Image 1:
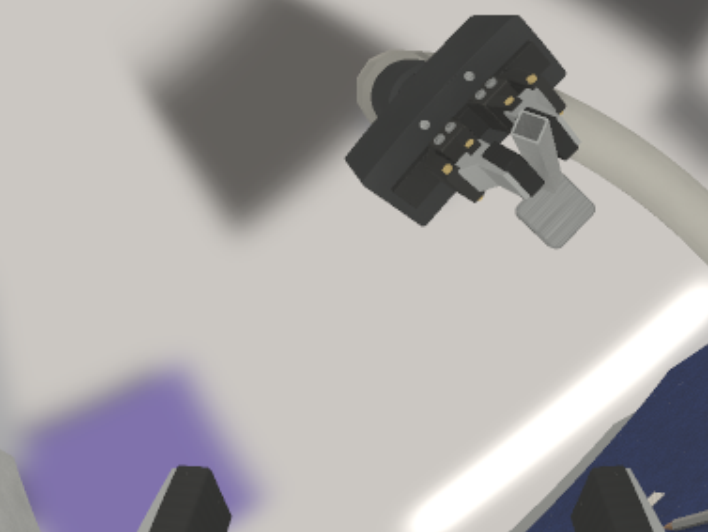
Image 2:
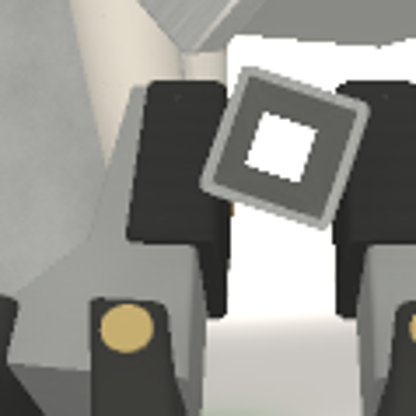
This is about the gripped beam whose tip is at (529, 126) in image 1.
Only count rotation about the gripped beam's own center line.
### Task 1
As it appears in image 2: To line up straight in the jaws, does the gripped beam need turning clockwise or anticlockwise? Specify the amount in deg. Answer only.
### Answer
19° anticlockwise
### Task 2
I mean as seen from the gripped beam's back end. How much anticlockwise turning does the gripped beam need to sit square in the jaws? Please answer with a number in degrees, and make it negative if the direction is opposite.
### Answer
19
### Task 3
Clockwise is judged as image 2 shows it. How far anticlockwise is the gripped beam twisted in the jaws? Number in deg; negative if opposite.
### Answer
-19
